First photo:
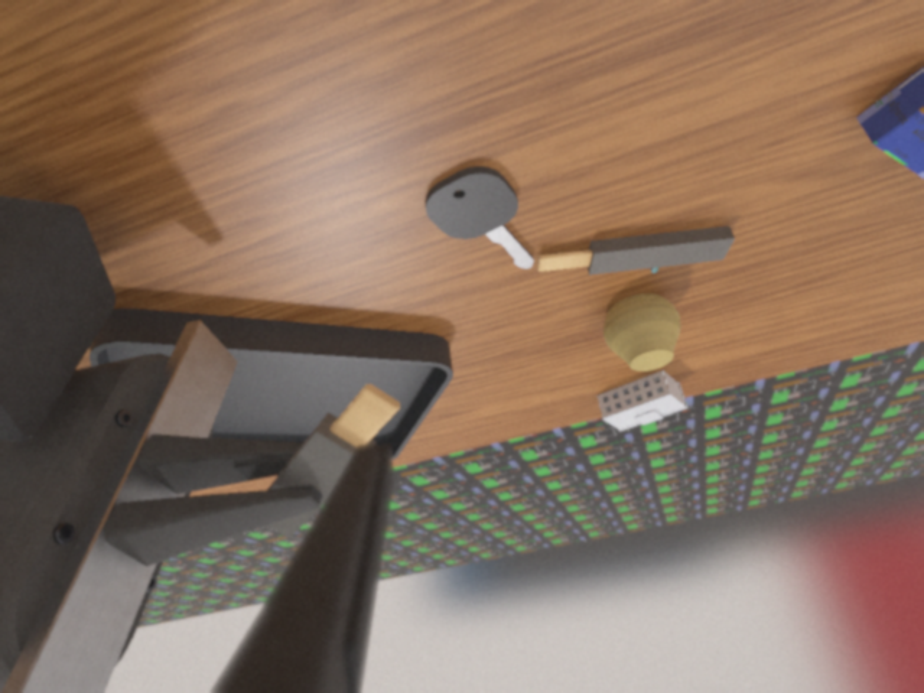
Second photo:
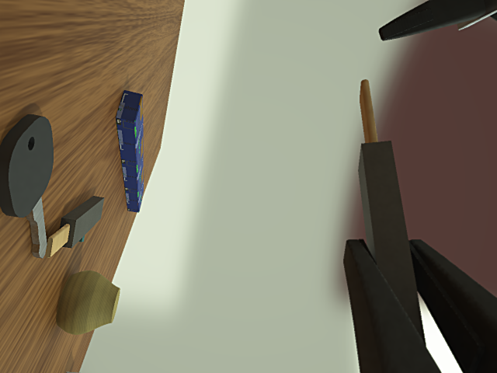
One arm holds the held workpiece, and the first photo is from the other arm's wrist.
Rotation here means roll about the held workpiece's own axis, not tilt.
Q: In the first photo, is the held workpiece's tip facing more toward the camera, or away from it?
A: toward
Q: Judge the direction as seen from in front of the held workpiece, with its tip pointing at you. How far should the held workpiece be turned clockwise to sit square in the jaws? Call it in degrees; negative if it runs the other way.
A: -13
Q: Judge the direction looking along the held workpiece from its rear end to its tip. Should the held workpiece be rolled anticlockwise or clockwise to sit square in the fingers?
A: clockwise
